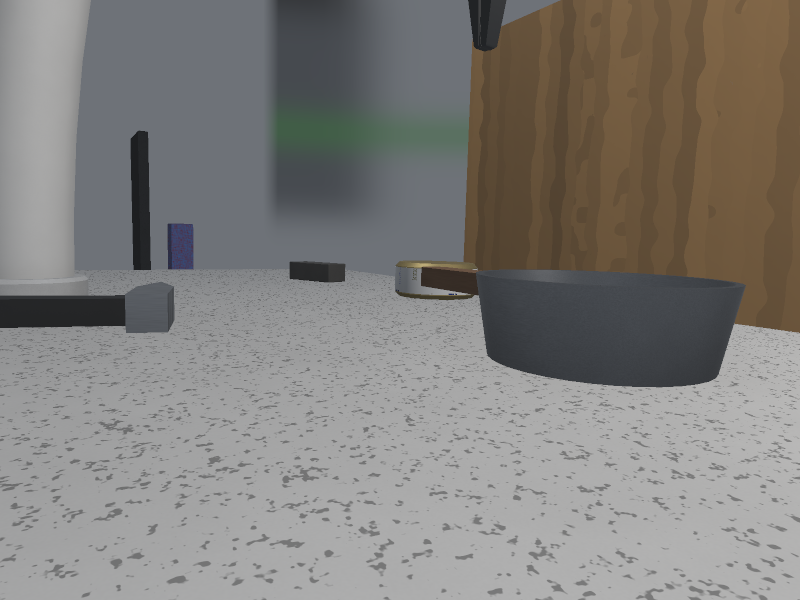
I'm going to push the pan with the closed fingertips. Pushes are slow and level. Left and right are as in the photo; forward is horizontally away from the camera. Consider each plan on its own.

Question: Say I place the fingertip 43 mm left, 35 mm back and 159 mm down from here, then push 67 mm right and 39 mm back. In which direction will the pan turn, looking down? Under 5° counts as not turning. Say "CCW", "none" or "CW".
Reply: CCW

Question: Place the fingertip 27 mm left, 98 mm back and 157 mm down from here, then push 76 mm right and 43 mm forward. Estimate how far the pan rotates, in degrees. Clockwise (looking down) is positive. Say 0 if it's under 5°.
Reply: -12

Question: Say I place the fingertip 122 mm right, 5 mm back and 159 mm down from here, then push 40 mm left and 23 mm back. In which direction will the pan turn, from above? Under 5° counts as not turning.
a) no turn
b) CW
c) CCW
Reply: a

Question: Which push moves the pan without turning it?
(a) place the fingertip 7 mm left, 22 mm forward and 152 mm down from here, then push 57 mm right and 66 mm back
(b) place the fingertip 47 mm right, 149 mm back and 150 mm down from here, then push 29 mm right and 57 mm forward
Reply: (a)

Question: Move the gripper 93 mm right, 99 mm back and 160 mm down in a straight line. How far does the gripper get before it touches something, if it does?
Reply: About 195 mm

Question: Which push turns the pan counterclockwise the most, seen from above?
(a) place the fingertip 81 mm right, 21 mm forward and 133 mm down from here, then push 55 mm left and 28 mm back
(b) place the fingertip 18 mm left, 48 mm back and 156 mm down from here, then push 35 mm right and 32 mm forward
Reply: (a)

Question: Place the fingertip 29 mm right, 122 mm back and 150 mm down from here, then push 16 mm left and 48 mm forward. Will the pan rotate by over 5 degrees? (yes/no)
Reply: yes

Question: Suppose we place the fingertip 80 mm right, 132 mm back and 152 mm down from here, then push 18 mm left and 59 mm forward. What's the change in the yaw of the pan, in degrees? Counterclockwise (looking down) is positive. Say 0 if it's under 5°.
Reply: 0

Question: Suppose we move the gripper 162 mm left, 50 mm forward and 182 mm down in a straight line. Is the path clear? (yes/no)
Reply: no

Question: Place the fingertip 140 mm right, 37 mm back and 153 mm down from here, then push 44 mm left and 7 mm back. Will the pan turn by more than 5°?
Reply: No

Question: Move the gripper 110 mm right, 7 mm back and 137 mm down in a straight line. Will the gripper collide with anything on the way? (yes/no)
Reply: yes
